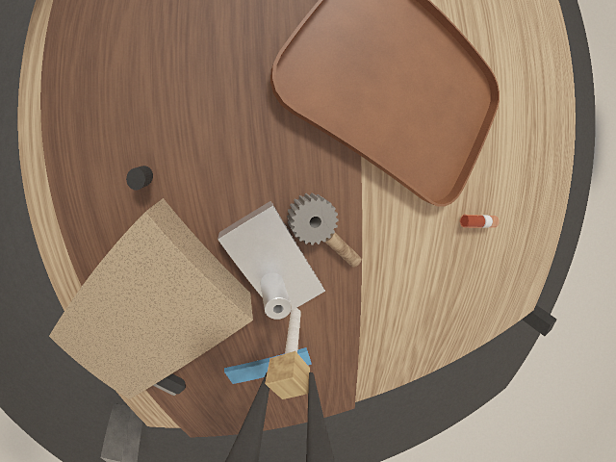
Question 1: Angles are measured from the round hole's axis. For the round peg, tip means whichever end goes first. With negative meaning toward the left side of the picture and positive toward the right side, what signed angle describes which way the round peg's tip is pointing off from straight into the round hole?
+16°
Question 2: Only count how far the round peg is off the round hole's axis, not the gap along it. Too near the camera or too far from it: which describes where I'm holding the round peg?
Too far from it.
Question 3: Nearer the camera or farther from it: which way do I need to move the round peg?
Nearer the camera.
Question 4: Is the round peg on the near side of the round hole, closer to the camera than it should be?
No
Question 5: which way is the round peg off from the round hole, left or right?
right
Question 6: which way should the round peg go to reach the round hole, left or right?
left
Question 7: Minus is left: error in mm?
11.9 mm
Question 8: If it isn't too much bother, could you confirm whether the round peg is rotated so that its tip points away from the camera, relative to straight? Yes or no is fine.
Yes
